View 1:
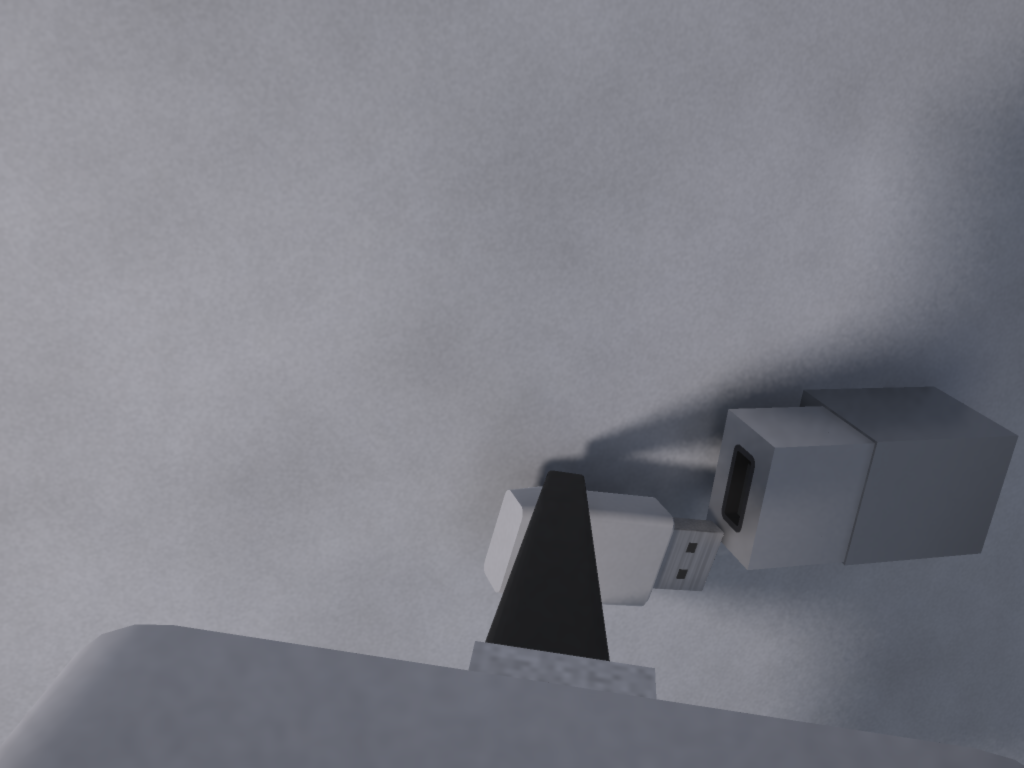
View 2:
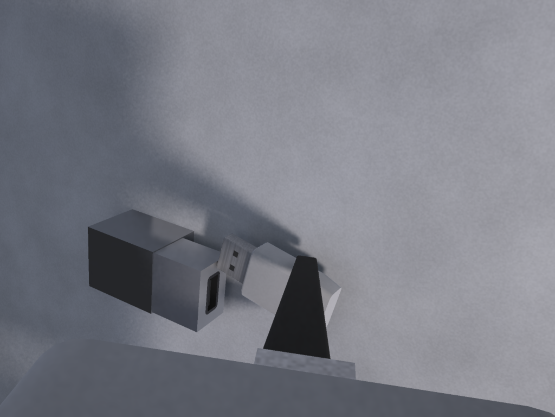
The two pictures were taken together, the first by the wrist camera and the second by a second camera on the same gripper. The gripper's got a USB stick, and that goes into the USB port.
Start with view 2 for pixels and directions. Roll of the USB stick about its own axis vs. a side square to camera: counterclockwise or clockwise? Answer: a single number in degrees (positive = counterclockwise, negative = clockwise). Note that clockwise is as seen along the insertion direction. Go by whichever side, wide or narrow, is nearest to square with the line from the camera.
35
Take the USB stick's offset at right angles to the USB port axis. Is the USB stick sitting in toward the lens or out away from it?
in
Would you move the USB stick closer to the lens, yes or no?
No
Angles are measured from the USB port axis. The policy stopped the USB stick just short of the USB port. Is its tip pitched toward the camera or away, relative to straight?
Its tip is pitched toward the camera.
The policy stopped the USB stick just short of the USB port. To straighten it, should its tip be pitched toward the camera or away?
Its tip should be pitched away from the camera.
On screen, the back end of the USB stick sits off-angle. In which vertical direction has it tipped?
Down
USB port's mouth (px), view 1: (737, 488)
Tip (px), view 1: (707, 556)
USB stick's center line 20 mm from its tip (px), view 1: (609, 548)
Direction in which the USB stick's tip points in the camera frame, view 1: [0.91, 0.13, 0.41]
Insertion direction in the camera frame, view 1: [0.95, -0.02, 0.32]
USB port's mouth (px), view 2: (212, 293)
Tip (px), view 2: (223, 250)
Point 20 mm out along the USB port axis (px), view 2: (264, 314)
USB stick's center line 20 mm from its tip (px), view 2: (274, 280)
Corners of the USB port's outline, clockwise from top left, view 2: (209, 279), (217, 274), (215, 305), (207, 311)
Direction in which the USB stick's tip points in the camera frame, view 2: [-0.82, -0.43, 0.38]
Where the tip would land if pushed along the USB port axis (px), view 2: (220, 249)
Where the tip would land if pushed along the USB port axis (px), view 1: (713, 555)
